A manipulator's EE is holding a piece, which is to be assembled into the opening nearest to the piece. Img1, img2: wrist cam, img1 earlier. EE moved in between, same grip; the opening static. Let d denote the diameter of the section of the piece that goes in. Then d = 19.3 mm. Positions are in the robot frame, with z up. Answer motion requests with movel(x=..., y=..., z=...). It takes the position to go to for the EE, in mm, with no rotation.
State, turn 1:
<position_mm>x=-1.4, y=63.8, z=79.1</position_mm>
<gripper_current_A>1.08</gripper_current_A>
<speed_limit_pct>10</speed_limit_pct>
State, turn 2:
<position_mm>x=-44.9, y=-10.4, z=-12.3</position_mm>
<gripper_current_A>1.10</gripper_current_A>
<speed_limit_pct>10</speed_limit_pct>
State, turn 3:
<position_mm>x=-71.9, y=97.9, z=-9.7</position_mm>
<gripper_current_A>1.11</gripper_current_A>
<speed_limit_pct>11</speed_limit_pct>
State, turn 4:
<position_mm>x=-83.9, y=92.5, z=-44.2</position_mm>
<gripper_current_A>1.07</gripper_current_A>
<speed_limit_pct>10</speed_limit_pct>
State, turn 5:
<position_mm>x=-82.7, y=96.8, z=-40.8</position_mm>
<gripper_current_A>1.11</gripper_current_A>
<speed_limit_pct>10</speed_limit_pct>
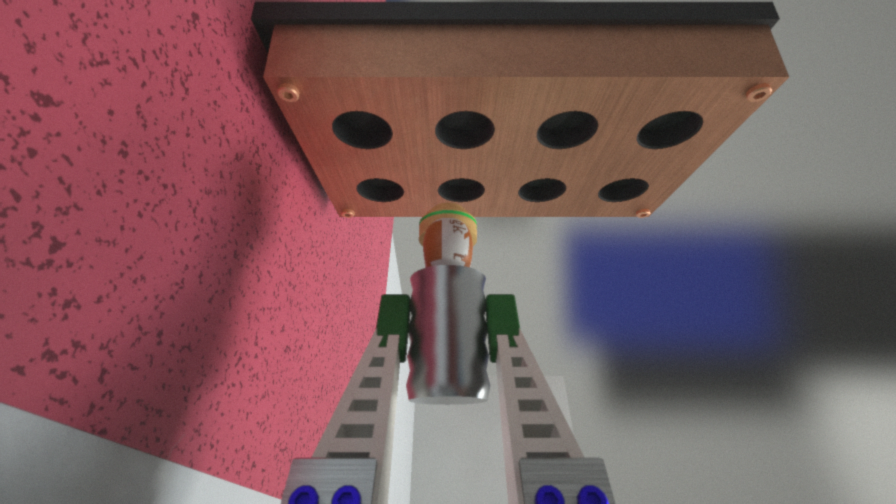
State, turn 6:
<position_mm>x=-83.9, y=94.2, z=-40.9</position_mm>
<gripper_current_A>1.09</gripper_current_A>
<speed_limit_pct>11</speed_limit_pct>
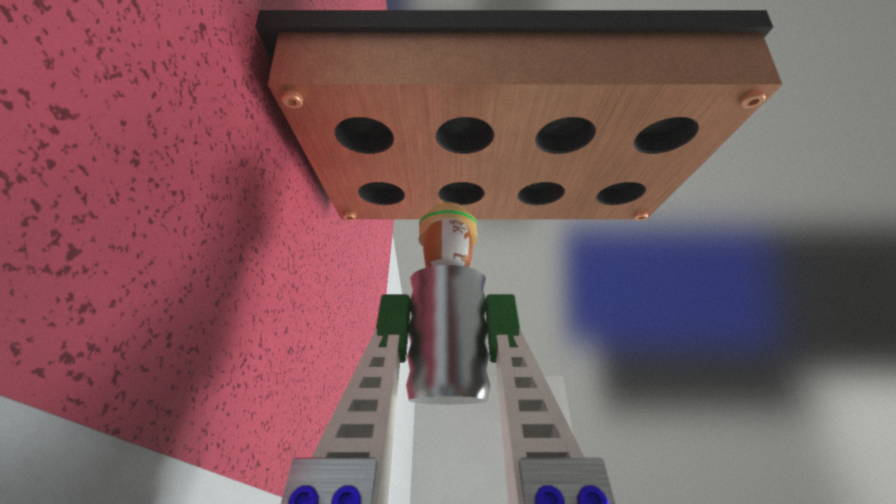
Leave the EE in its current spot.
movel(x=-83.9, y=94.2, z=-40.9)
